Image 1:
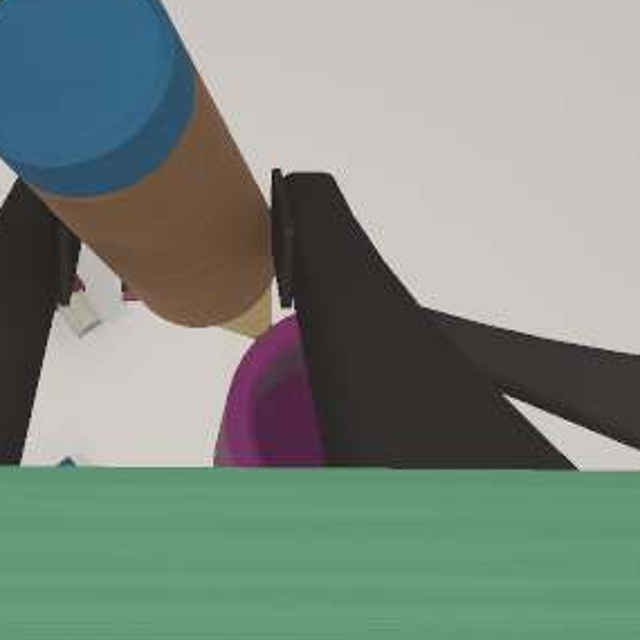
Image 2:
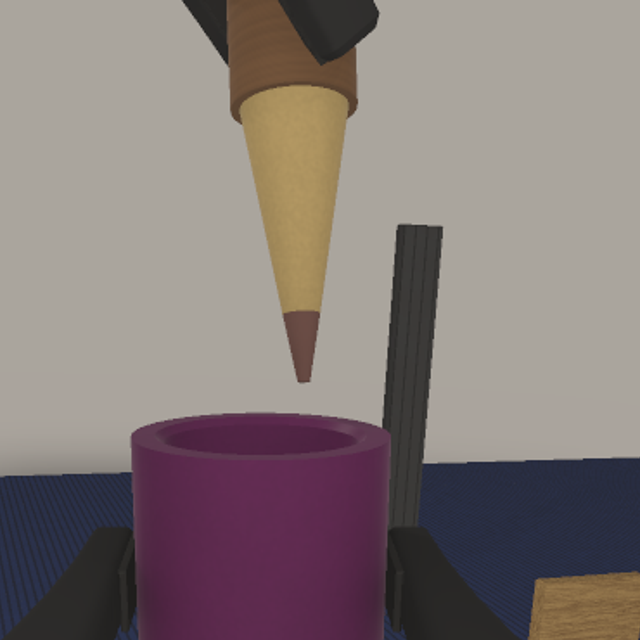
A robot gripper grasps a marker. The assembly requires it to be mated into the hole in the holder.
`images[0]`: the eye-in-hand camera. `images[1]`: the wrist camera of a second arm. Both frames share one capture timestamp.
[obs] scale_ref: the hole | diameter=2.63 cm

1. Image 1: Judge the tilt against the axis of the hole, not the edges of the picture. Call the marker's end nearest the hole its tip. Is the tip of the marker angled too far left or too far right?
Too far right
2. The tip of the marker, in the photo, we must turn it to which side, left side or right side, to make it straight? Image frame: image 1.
left
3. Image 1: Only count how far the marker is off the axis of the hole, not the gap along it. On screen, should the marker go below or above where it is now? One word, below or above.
below
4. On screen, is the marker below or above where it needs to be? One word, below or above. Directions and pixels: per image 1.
above
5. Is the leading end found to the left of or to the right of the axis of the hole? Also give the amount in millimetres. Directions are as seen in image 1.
11.6 mm left
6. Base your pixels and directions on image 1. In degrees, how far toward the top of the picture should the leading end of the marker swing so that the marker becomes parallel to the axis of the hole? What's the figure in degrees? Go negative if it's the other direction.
3
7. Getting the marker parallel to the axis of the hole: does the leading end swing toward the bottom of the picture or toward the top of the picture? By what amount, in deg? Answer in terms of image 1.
3° up
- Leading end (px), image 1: (265, 335)
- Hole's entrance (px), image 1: (342, 420)
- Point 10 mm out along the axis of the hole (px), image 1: (351, 410)
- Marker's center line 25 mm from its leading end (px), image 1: (229, 286)
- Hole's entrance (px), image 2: (260, 433)
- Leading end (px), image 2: (303, 381)
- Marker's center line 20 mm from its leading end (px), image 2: (298, 245)
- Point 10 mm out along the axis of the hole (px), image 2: (260, 358)
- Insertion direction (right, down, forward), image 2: [0.00, 0.96, 0.28]
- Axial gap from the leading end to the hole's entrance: 4.9 mm
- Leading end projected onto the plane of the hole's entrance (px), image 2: (303, 415)
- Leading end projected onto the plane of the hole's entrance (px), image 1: (263, 342)
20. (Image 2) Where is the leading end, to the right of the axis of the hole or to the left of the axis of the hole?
Right
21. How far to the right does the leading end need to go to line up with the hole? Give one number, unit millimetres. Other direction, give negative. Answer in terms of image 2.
-6.0
